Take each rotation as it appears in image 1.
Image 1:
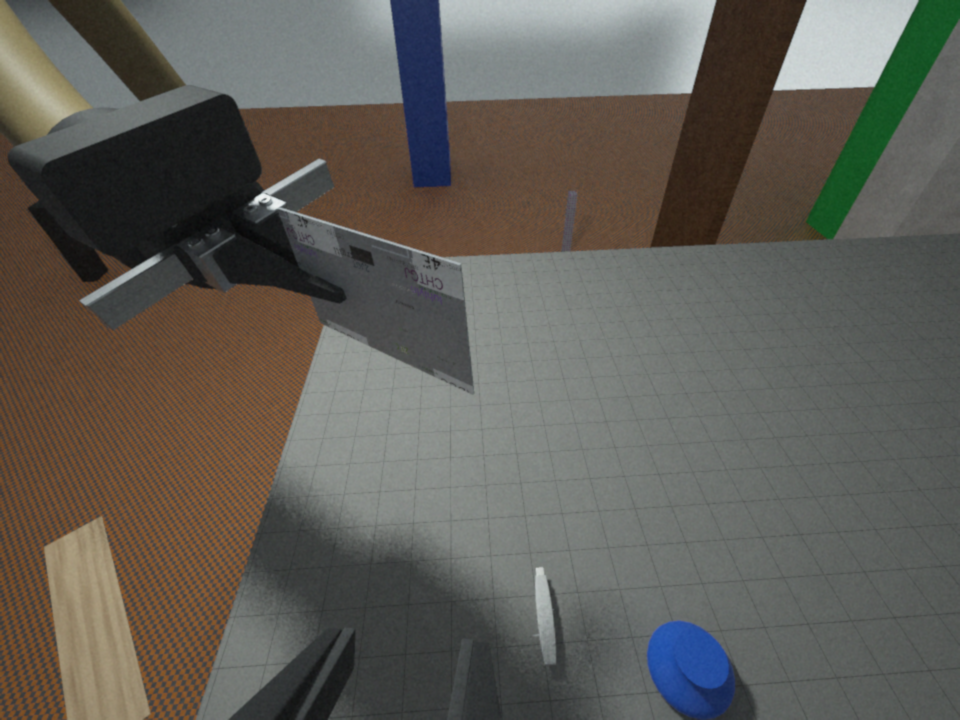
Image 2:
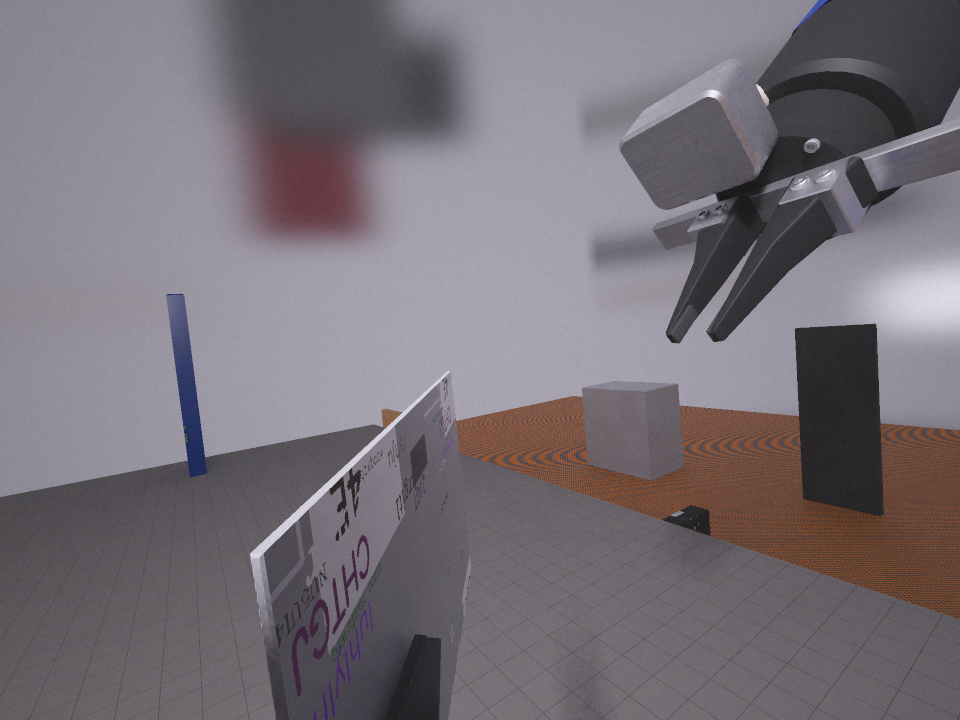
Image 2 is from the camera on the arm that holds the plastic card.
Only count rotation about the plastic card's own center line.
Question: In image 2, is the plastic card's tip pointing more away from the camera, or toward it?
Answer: Away
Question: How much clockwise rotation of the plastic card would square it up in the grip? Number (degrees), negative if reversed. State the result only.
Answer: -8
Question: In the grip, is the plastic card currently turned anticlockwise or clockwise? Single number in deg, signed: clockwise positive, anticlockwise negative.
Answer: 8
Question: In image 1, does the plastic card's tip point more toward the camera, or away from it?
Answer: Toward
